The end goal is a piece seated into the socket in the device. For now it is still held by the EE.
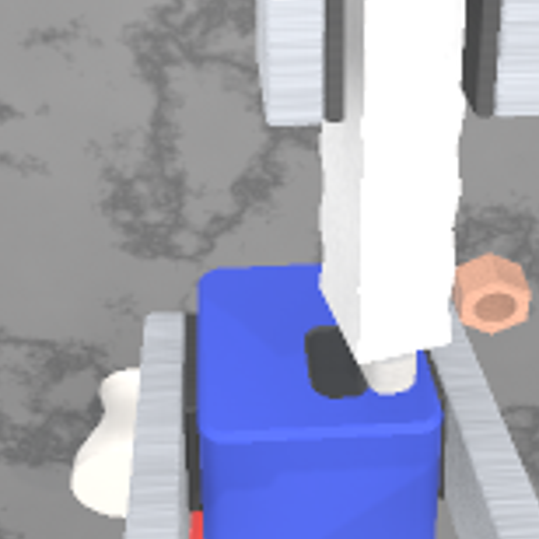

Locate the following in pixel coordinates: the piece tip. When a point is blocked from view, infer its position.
(381, 361)
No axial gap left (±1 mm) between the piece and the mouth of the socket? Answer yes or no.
Yes
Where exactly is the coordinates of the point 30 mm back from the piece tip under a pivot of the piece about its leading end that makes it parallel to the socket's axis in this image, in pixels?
(389, 85)
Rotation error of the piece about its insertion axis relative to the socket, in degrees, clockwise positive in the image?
-12
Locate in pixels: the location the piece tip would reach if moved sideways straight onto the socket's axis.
(335, 358)
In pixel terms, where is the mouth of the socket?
(335, 359)
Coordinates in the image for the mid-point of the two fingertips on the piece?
(394, 84)
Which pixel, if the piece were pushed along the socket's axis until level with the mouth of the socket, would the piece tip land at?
(381, 362)
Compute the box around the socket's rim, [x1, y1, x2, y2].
[306, 327, 366, 395]
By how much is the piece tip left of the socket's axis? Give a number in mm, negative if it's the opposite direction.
-4.3
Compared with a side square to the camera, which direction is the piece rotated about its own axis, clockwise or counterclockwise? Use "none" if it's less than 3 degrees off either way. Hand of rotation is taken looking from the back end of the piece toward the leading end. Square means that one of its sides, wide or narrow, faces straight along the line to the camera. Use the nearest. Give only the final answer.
Counterclockwise
